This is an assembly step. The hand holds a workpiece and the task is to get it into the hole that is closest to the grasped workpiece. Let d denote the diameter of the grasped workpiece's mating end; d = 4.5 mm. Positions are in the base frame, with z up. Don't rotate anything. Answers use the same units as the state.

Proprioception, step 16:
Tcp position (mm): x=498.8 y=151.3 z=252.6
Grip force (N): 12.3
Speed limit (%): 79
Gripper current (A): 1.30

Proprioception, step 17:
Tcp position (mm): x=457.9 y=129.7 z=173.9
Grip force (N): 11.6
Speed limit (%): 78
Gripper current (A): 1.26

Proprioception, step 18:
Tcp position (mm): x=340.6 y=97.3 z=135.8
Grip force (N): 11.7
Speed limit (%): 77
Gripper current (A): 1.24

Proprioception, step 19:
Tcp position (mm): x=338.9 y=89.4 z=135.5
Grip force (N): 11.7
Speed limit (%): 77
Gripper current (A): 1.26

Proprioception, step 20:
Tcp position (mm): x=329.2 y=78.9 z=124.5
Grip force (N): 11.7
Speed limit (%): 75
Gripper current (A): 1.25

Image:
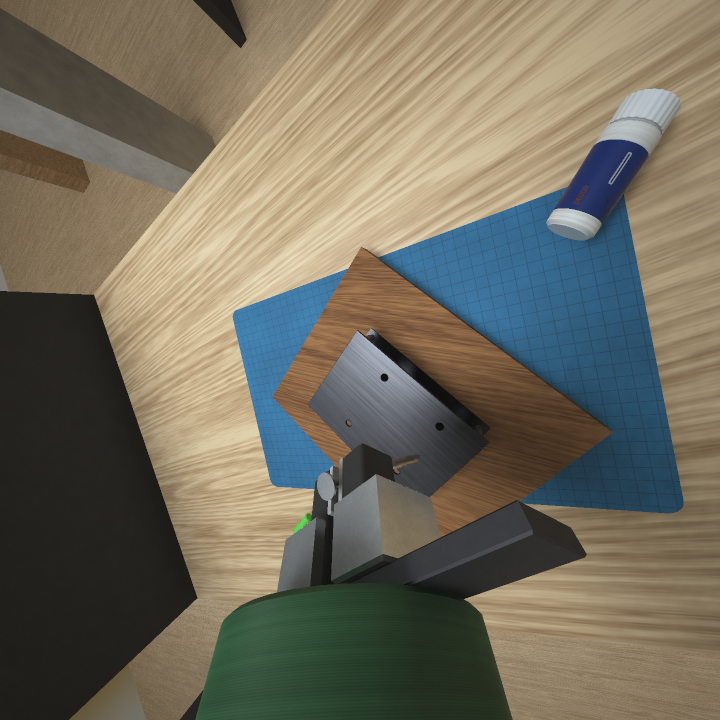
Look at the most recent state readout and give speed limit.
75%
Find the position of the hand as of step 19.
x=338.9 y=89.4 z=135.5
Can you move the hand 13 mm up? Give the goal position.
x=329.2 y=78.9 z=137.5
